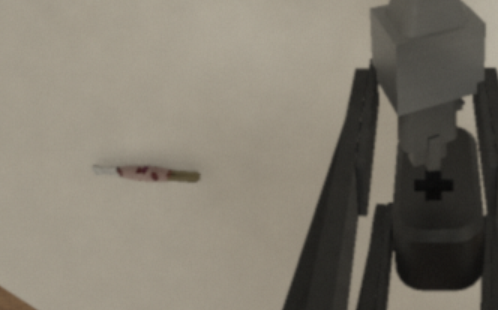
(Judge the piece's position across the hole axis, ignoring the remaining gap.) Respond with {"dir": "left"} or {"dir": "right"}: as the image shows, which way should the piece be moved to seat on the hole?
{"dir": "right"}

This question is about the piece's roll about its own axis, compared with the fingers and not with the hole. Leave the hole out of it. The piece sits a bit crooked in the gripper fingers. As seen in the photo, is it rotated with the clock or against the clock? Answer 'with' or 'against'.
against

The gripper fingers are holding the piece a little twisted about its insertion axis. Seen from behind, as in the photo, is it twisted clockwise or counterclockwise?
Counterclockwise

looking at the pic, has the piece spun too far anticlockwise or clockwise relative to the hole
anticlockwise

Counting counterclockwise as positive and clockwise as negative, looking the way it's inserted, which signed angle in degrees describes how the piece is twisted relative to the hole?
24°

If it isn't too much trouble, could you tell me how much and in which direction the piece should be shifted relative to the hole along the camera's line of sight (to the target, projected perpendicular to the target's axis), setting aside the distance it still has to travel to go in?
1 mm away from the camera

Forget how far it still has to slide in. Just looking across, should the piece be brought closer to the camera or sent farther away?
farther away

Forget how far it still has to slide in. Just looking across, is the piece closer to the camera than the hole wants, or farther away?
closer
